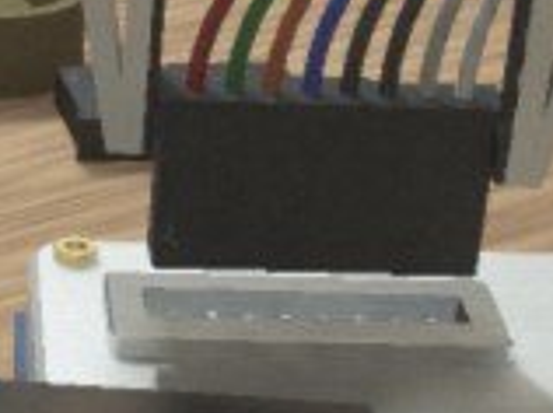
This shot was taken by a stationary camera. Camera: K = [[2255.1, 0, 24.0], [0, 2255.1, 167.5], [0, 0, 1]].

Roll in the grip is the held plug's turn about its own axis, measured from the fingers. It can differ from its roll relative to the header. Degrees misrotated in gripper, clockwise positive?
-8°
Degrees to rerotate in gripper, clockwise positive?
+8°
